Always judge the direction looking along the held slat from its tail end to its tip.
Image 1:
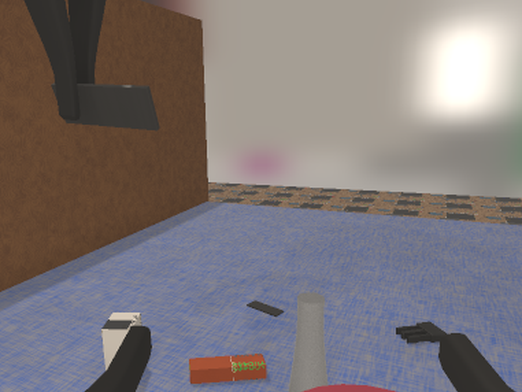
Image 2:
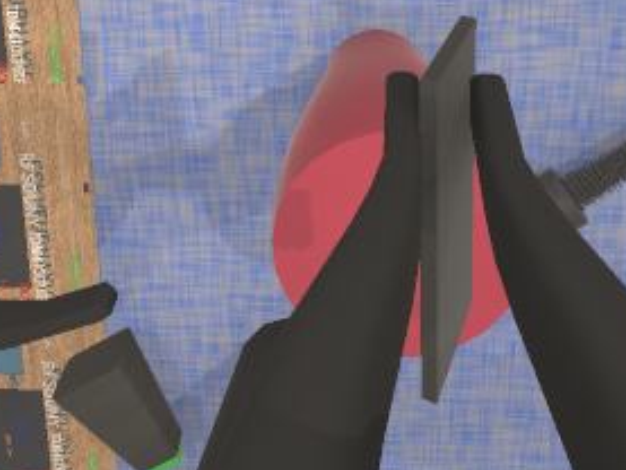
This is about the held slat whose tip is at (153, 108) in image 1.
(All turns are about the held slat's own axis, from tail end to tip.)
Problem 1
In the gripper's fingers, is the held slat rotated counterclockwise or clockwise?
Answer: clockwise
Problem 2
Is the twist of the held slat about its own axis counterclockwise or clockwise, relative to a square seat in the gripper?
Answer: clockwise
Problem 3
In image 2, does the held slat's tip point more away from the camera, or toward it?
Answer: away
